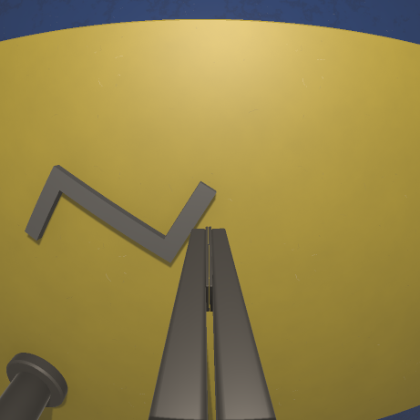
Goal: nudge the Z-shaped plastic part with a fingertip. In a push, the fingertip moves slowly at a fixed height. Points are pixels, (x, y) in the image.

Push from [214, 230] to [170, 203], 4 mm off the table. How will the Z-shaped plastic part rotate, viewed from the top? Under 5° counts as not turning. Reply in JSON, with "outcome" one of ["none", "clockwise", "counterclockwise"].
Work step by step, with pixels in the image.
In the image, it goes mostly left.
The center of mass is at [111, 213].
The push's line passes above the center of mass.
Pushing left, above the center of mass, turns it counterclockwise.
Answer: {"outcome": "counterclockwise"}
